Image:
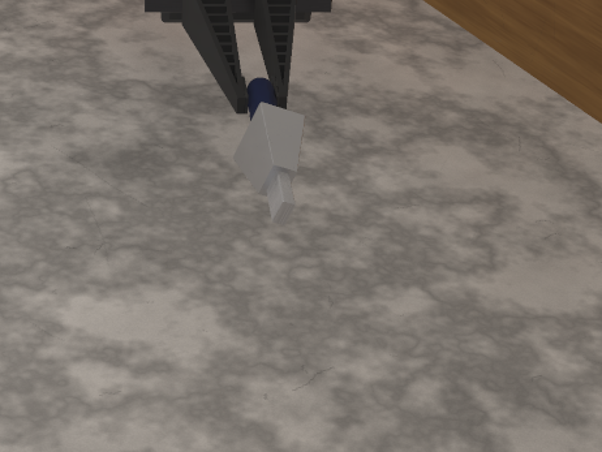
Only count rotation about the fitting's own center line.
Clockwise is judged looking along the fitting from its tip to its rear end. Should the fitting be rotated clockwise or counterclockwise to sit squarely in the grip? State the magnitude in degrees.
counterclockwise, 21 degrees
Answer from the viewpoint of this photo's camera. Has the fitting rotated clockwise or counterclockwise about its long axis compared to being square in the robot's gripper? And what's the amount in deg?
clockwise, 21 degrees
